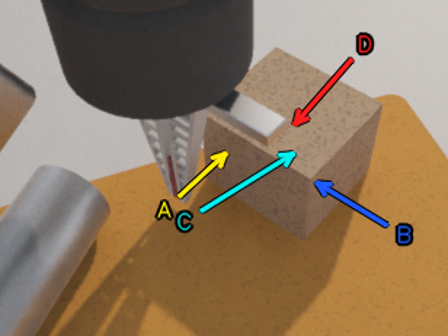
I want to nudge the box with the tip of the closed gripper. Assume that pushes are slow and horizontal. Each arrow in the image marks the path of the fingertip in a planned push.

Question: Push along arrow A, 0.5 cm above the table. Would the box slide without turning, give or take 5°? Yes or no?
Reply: No
